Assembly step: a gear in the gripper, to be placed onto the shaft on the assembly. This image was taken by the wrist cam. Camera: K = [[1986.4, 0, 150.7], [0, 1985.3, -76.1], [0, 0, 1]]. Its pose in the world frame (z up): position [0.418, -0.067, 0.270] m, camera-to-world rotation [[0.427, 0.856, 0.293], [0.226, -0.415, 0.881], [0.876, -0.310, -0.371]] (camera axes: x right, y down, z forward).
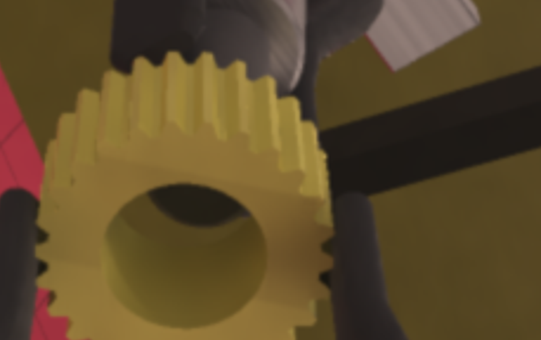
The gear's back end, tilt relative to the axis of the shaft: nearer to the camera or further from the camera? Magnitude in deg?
1° nearer
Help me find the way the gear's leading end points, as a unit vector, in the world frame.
[-0.03, 0.98, -0.22]
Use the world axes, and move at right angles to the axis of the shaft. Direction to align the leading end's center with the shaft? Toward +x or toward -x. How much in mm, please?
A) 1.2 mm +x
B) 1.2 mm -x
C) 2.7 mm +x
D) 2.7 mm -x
A
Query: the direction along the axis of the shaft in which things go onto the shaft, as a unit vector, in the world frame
[0.00, 0.99, -0.15]
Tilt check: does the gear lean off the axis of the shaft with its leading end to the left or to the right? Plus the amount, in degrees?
4° left
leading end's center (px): (184, 179)
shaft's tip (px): (201, 180)
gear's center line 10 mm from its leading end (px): (184, 235)
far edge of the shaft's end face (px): (194, 223)
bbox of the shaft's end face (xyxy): [151, 136, 250, 224]
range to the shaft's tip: 18.4 cm
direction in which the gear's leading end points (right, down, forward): [0.02, -0.36, 0.93]
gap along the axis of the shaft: 1.0 mm
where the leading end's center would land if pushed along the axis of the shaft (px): (185, 174)
